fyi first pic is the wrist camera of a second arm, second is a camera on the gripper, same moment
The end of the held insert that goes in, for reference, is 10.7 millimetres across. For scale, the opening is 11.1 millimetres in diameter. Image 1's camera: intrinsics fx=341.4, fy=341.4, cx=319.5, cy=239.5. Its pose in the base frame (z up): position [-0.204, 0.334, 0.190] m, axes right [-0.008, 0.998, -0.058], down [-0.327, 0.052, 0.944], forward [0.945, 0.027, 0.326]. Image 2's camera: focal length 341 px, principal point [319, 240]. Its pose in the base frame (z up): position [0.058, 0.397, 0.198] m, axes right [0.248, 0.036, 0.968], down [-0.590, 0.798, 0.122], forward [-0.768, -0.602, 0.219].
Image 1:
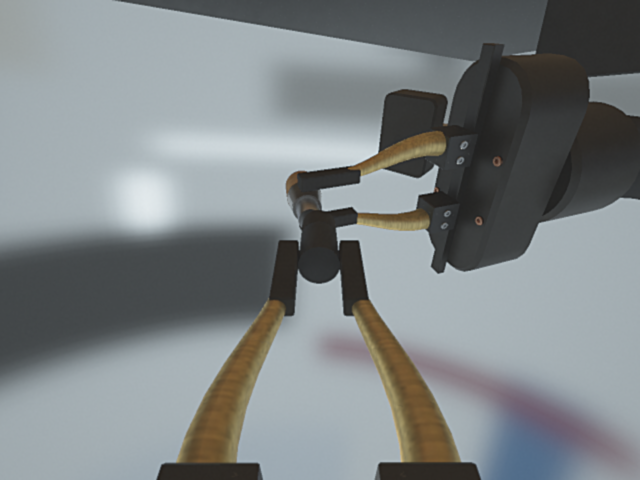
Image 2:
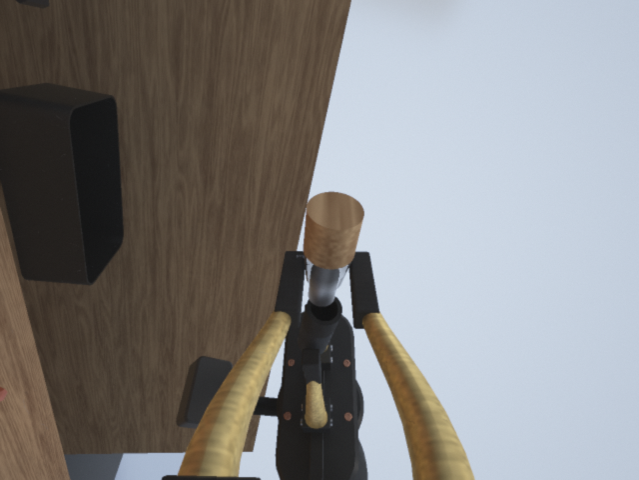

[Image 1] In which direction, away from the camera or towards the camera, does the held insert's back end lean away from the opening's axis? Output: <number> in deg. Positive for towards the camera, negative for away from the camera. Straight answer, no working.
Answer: 3
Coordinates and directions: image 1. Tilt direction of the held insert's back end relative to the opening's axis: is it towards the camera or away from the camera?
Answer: Towards
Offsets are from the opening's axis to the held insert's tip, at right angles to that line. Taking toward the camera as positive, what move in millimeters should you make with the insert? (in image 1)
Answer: -1.6 mm
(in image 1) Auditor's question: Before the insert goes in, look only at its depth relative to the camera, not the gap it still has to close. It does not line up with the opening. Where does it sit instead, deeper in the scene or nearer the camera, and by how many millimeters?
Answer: Nearer the camera, 1.6 mm
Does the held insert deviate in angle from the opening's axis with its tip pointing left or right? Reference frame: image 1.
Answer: Right
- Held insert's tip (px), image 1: [310, 219]
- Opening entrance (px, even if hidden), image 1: [319, 225]
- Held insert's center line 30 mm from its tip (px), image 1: [303, 195]
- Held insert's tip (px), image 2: [321, 295]
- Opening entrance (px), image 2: [324, 308]
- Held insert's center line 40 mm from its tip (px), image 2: [333, 221]
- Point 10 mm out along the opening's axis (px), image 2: [328, 296]
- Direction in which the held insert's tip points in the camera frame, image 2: [-0.09, 0.70, 0.71]
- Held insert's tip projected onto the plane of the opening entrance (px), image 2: [320, 298]
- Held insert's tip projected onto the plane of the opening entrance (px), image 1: [310, 221]
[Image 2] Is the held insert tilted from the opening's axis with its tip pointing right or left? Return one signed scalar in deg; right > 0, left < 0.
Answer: 5
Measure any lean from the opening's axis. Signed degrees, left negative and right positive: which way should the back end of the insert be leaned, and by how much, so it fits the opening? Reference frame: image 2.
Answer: +5°
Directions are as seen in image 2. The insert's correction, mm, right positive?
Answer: 2.8 mm
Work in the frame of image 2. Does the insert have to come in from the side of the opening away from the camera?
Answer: Yes
